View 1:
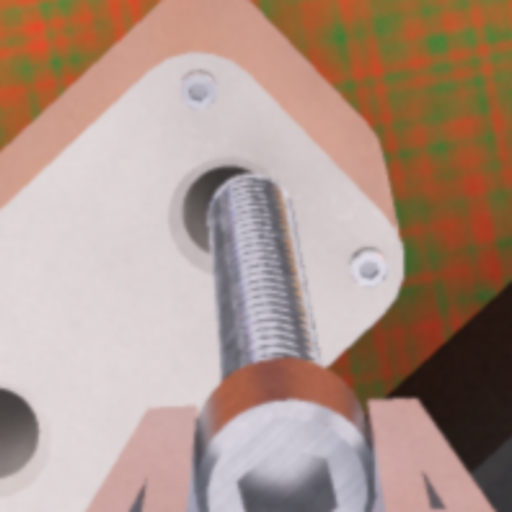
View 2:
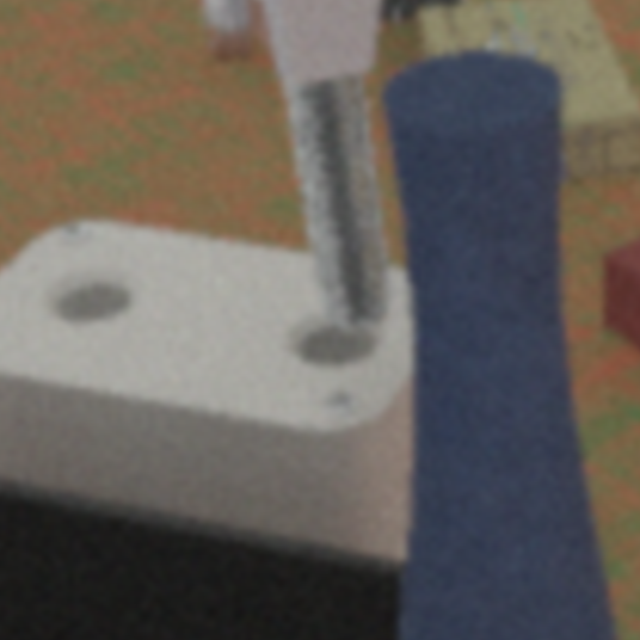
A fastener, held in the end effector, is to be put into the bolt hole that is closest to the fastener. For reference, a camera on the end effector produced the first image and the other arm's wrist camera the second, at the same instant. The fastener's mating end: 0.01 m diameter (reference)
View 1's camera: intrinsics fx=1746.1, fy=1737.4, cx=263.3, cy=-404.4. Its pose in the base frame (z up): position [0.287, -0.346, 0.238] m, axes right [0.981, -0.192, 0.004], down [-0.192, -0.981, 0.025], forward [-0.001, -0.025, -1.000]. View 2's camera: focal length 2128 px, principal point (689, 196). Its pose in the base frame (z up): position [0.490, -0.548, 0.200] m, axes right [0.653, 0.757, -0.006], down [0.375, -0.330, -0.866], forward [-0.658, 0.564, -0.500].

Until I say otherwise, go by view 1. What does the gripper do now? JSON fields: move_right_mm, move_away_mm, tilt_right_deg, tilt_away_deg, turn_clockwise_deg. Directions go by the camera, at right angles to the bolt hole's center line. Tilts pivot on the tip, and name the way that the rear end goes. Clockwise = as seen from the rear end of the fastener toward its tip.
{"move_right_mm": -2.5, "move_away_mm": 2.6, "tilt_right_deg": -4, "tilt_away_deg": -4, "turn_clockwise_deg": 0}
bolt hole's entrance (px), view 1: (229, 217)
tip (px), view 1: (250, 212)
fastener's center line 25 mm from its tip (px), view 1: (265, 321)
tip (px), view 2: (357, 309)
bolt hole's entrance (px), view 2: (337, 337)
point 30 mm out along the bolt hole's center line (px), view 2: (317, 150)
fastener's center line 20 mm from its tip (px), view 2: (339, 191)
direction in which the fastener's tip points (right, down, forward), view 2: [0.03, 0.82, 0.57]
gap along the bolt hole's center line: 5.3 mm
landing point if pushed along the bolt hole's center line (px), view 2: (360, 340)
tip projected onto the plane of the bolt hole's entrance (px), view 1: (250, 195)
